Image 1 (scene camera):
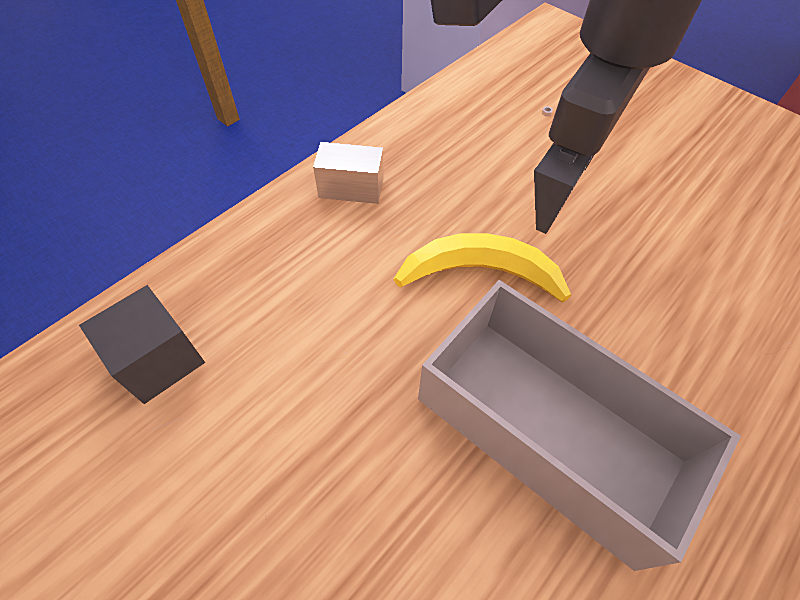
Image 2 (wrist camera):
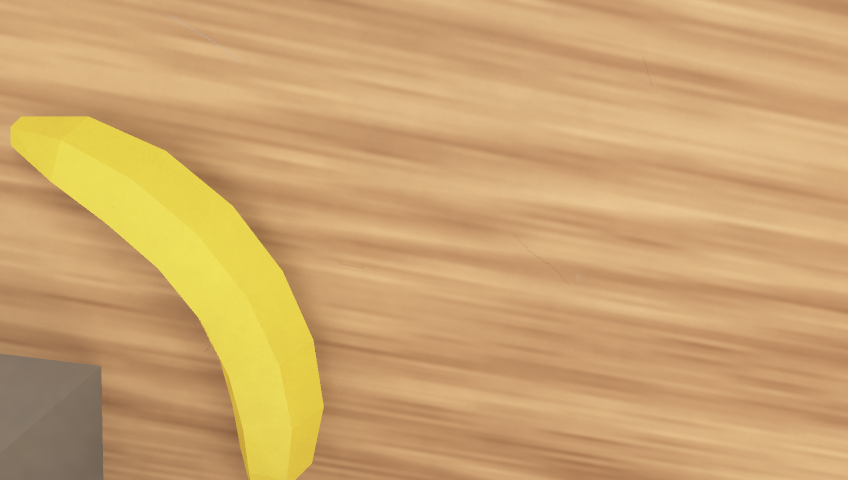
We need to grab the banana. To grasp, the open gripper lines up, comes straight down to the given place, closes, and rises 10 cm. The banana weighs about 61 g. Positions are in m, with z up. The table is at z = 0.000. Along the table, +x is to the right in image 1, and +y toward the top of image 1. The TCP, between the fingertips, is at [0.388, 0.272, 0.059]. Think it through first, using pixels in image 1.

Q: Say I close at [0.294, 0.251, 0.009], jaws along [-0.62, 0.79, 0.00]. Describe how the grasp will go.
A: Open fingertips: [408, 230] and [465, 286]
Their height above the table: 0.009 m
Way in: clear.
The fingers overlap it by 0.016 m from their tips.
Width at the pads: 0.031 m
Once gripped, the pads press on it about 10° from head-on.
Weight: about 61 g
Center of mass: [483, 258], 0.037 m horizontally from the middle of where it's gripped
The pads can hold that.
Answer: It's held firmly, and lifts cleanly.
